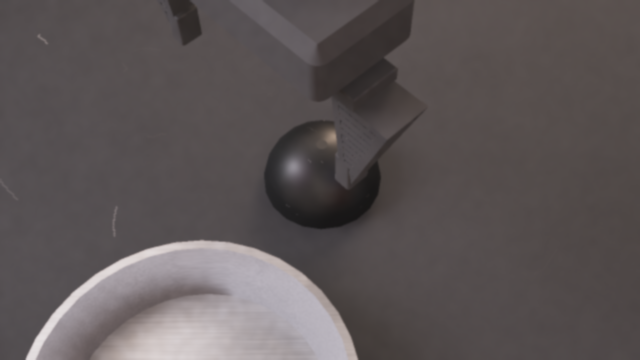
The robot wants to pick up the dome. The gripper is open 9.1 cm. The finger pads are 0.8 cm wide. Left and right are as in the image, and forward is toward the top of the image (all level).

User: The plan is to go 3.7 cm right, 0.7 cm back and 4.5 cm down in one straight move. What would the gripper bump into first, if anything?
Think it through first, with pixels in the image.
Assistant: Path of the gripper's tip: [264, 101] to [353, 176]
Height above the table: 7.4 cm to 3.0 cm
Nothing is in the way.
Answer: Nothing
